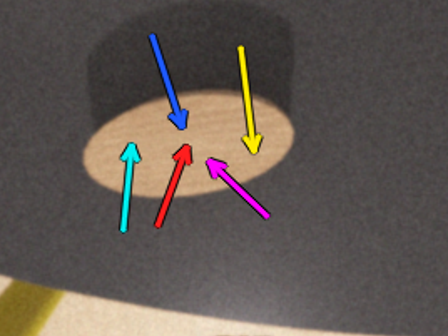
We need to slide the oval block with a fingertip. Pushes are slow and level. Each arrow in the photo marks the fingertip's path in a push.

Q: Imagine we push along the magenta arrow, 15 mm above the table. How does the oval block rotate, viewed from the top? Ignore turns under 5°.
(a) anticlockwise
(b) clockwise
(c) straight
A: c
